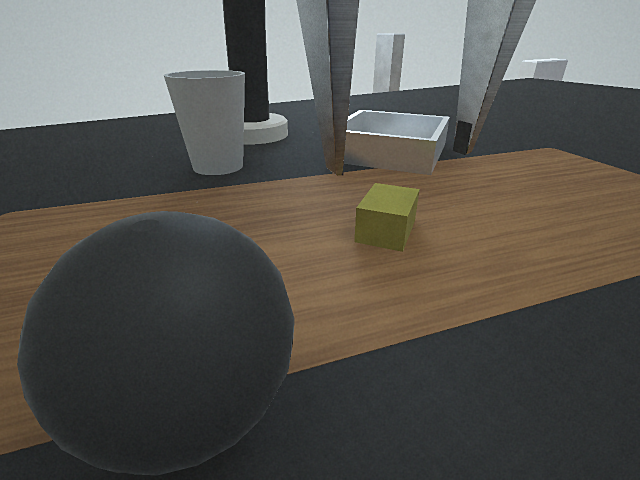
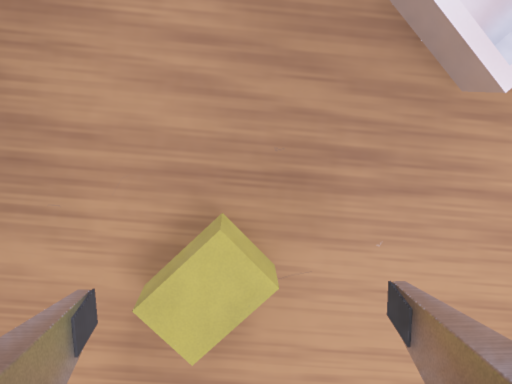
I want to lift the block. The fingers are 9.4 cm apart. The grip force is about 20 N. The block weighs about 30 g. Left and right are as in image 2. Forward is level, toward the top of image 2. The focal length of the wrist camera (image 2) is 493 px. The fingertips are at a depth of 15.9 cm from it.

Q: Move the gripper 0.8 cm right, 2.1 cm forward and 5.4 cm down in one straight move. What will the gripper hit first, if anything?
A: The table

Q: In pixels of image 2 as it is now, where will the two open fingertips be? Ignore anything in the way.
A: (147, 202) and (370, 197)
